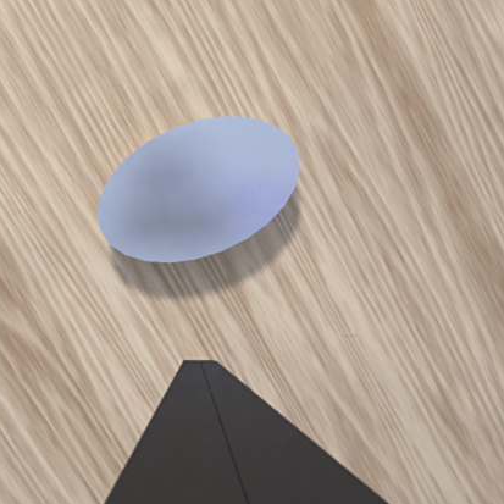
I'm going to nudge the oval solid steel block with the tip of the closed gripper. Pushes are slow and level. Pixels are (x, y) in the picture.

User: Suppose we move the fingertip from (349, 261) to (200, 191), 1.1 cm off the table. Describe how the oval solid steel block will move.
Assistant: It slides along with almost no turn.
